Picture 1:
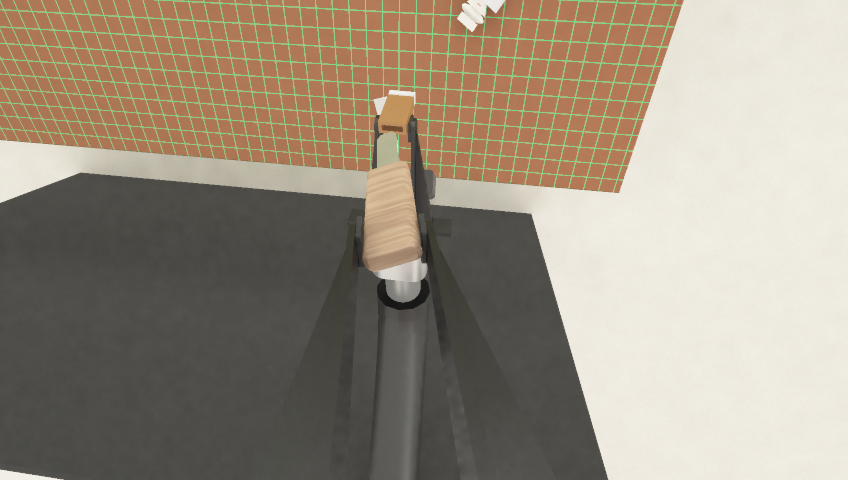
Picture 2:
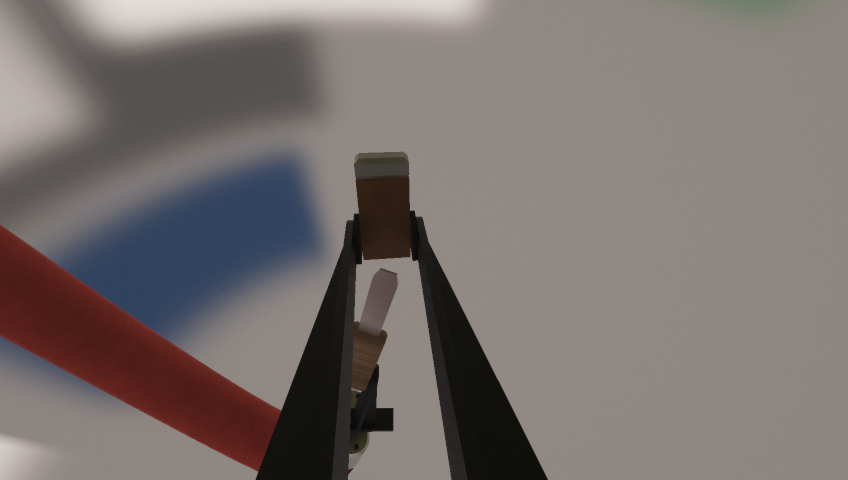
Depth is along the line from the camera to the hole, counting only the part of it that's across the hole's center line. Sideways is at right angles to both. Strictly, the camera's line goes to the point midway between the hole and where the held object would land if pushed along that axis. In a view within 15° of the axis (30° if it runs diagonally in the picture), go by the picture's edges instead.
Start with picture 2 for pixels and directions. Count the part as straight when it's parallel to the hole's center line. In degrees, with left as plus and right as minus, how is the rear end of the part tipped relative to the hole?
+13°
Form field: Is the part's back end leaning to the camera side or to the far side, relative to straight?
The back end leans 16° to the far side.
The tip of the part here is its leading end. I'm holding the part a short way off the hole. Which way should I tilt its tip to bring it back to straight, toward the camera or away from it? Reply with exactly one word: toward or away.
away
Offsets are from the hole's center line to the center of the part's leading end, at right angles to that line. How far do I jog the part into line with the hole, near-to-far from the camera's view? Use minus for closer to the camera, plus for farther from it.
-6.2 mm
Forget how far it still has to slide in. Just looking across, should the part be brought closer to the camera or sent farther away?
closer
